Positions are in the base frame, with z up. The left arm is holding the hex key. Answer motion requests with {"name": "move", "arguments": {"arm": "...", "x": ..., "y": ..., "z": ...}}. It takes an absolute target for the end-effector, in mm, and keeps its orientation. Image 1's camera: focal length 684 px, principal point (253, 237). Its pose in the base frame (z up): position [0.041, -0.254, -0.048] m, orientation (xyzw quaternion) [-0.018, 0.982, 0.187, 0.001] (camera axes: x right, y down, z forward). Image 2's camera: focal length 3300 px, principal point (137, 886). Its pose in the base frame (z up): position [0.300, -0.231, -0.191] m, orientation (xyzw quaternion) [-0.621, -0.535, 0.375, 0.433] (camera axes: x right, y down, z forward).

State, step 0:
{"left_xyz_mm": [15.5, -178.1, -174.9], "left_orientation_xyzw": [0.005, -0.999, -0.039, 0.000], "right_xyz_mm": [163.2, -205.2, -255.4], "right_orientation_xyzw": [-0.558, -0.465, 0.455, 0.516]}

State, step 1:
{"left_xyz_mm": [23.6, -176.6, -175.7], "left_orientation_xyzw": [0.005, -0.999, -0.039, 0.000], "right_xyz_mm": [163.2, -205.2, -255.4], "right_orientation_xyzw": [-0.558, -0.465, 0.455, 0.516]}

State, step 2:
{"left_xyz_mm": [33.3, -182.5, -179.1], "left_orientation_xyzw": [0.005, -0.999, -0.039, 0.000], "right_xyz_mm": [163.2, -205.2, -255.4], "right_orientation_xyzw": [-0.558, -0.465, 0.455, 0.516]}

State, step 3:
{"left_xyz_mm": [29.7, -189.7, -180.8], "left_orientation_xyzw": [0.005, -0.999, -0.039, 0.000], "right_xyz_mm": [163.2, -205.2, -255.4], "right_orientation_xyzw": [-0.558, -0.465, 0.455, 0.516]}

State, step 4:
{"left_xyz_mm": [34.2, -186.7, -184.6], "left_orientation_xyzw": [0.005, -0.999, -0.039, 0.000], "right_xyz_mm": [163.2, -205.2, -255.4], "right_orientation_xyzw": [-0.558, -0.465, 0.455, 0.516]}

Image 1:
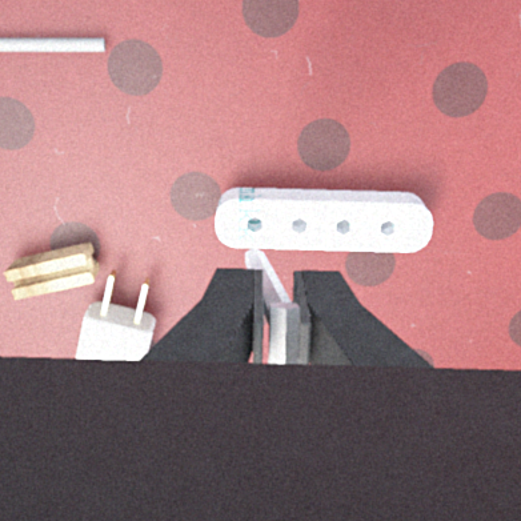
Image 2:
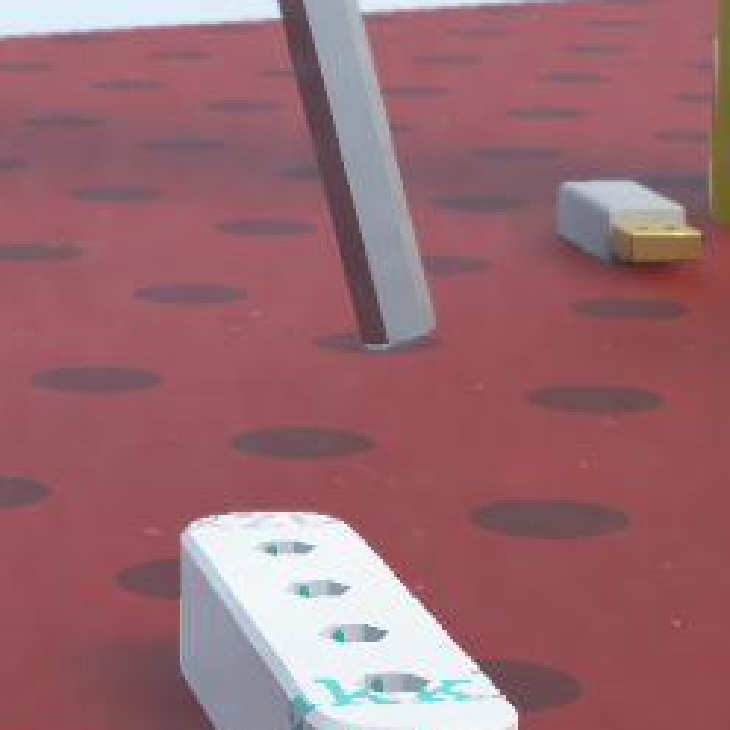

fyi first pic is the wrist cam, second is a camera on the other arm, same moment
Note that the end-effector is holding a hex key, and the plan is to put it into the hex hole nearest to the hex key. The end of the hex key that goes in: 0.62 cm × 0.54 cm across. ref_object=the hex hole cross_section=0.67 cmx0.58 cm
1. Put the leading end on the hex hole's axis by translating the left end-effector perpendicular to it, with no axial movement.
{"name": "move", "arguments": {"arm": "left", "x": 34.2, "y": -186.7, "z": -184.6}}

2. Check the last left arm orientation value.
[0.005, -0.999, -0.039, 0.000]
